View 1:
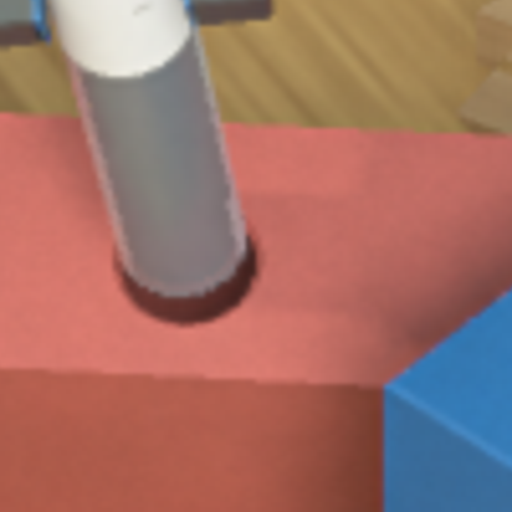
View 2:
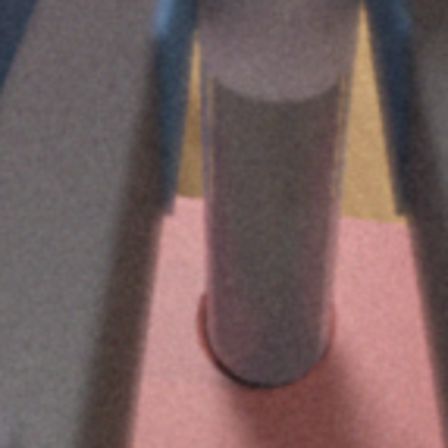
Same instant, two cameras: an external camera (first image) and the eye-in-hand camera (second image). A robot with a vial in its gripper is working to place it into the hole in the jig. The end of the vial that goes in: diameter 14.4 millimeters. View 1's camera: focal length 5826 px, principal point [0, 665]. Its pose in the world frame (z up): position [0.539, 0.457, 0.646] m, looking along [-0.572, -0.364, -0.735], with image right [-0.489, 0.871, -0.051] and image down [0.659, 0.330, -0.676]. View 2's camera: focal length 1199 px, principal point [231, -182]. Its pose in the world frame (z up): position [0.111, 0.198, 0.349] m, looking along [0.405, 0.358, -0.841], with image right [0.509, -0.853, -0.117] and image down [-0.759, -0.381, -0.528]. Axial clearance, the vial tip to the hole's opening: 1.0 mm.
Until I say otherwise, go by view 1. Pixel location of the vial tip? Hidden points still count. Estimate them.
[183, 243]
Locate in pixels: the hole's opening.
[188, 260]
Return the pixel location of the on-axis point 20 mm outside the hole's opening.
[177, 172]
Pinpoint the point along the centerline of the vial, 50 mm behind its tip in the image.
[126, 22]
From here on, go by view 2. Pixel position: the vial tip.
[268, 327]
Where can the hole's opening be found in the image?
[265, 317]
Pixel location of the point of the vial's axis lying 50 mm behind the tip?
[277, 48]
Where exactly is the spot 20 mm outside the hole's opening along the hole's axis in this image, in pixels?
[257, 226]
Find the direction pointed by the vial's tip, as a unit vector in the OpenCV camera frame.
[0.00, 0.78, 0.63]
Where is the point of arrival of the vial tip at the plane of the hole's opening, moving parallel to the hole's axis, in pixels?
[268, 331]
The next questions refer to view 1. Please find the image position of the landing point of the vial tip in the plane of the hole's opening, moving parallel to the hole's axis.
[184, 247]
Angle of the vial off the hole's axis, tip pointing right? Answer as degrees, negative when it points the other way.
+4
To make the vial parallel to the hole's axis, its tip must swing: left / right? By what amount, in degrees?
left, 4°
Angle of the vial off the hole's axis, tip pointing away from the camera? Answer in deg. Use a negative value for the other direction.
+1
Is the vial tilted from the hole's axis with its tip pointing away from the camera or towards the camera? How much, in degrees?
away, 1°
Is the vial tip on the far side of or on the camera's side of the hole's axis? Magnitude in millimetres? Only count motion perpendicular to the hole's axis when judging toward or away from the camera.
far side, 1.7 mm
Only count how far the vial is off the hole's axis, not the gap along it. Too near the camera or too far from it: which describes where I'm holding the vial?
Too far from it.
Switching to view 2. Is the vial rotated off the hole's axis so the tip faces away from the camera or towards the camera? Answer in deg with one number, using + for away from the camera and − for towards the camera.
-1
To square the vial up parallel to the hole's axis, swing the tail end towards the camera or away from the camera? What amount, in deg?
towards, 1°
